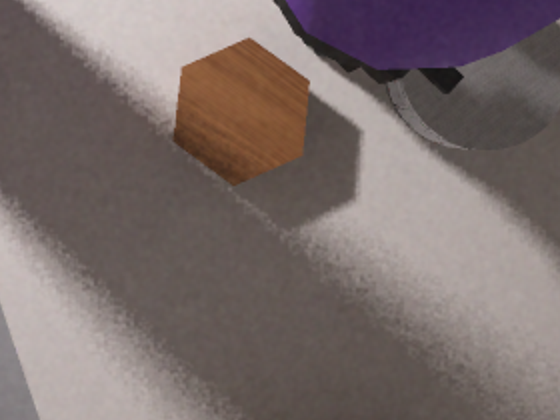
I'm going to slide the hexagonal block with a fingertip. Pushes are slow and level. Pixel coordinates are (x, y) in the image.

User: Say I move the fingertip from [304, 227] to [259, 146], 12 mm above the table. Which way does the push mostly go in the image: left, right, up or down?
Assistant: up

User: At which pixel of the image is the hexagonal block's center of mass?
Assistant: [241, 112]

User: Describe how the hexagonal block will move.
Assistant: It slides along with almost no turn.
